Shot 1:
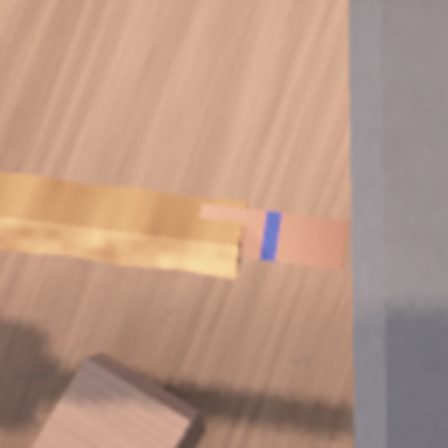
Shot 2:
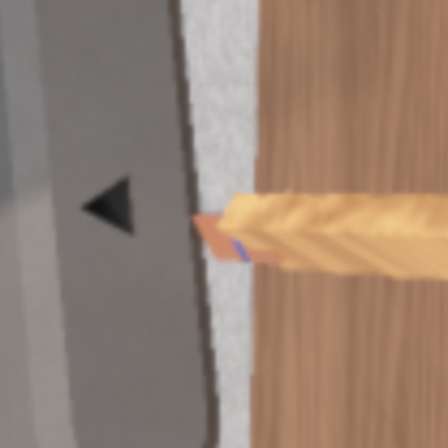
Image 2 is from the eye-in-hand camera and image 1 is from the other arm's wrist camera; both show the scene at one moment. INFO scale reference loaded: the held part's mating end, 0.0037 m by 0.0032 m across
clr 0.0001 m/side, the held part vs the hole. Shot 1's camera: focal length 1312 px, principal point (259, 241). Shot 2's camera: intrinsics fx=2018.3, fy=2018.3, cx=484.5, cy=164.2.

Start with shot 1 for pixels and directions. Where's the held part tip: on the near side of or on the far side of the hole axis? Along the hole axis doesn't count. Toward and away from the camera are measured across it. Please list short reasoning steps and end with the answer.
Shot 1: tip at (345, 252), hole at (352, 287)
Shot 2: tip at (214, 229), hole at (115, 206)
Let g be the gap along the axis, d the offset away from shot 1's camera, and s the offset downward in shot 1
s ≈ -2.3 mm
In shot 1 it looks 0.4 mm out along the axis: 1.0 g = 0.4
In shot 2 it looks 5.9 mm out along the axis: 0.4 g + 0.9 d + 0.19 s = 5.9
Solving: g = 0.4 mm, d = 6.9 mm
Final answer: far side

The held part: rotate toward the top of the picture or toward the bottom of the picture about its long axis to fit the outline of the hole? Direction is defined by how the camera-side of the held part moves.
up

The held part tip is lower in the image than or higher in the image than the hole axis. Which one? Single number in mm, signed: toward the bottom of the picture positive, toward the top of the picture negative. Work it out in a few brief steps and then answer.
Tip at (345, 252), hole at (352, 287)
Gap along the axis ≈ 0.4 mm
Pushed straight in, it lands at (351, 252)
Its miss has a component of 35.8 px toward the top of the picture
Scale that way ≈ 15.43 px/mm
Offset = 35.8 / 15.43 = 2.3 mm
Final answer: -2.3

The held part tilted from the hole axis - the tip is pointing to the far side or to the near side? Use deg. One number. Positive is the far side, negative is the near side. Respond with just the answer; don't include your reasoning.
1

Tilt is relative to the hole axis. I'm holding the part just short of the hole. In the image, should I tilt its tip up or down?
Up

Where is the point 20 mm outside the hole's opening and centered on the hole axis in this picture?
(35, 291)

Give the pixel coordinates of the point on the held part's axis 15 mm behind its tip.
(126, 225)

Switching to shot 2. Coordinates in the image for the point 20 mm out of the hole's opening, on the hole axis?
(244, 162)

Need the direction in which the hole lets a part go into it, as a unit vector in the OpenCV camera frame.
[-0.54, 0.15, 0.83]

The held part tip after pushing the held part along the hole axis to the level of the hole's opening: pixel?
(211, 230)
